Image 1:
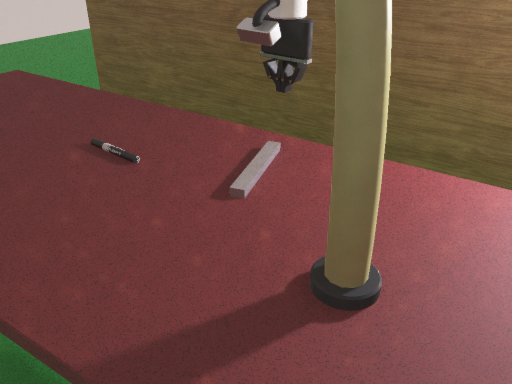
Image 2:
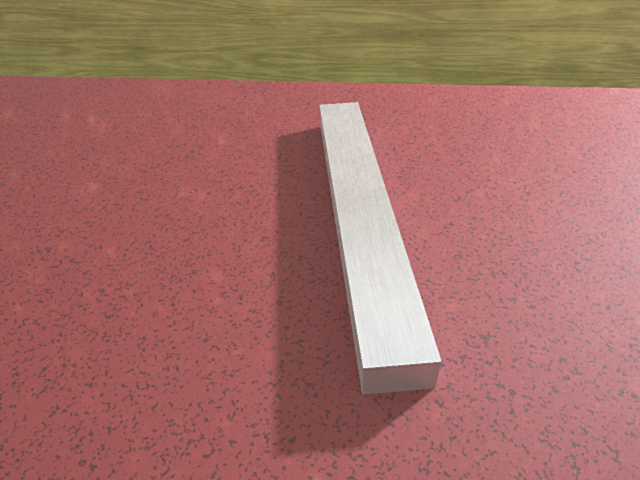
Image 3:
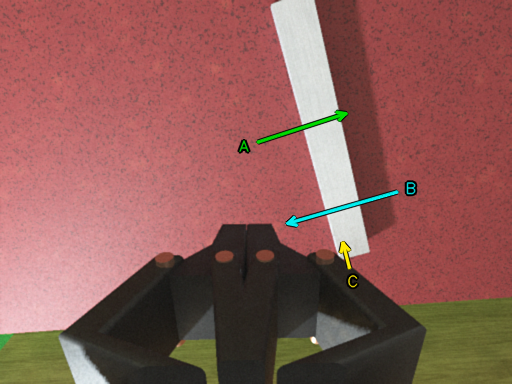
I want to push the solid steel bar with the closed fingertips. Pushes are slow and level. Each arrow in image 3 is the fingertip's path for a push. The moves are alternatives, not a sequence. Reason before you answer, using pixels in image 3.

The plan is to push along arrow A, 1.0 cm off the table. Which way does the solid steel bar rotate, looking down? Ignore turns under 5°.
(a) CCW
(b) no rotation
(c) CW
Center of mass: (326, 145)
Path: (258, 141) to (345, 113)
Looking along the push, its line passes 2.0 cm left of the center of mass.
Pushing on the left turns it clockwise.
Answer: c

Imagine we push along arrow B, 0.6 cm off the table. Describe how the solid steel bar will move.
Center of mass: (326, 145)
Path: (396, 192) to (287, 223)
Looking along the push, its line passes 6.1 cm left of the center of mass.
Pushing on the left turns it clockwise.
Answer: It slides, and turns clockwise by about 40° (seen from above).
